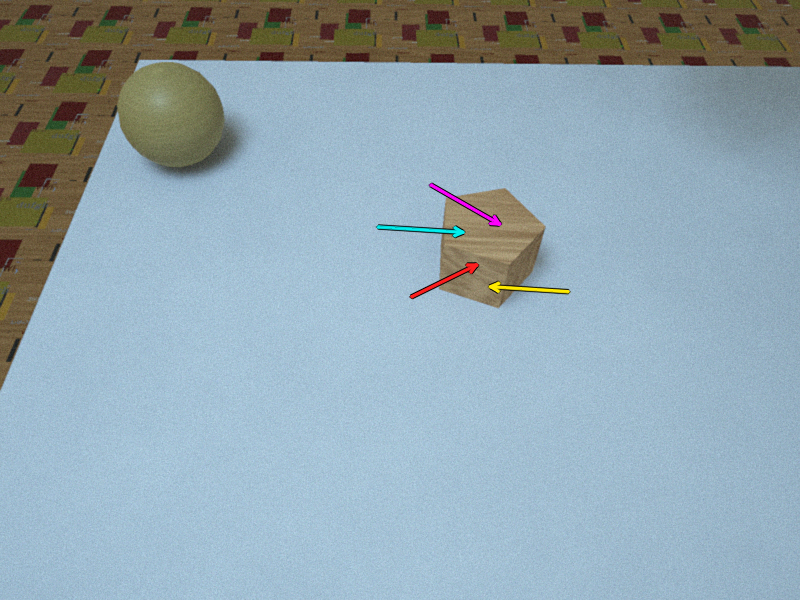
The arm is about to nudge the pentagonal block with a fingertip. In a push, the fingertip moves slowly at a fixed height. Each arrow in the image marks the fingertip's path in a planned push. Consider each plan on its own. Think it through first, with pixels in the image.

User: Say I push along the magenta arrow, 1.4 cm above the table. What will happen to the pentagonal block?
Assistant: Center of mass: [485, 246]
Path: [431, 185] to [499, 224]
Looking along the push, its line passes 2.3 cm left of the center of mass.
Pushing on the left turns it clockwise.
Answer: It slides, and turns clockwise by about 30° (seen from above).

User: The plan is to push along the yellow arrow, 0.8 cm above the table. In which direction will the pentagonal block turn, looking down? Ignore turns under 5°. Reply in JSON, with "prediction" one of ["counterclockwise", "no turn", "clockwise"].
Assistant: Center of mass: [485, 246]
Path: [568, 291] to [490, 286]
Looking along the push, its line passes 1.9 cm left of the center of mass.
Pushing on the left turns it clockwise.
Answer: {"prediction": "clockwise"}
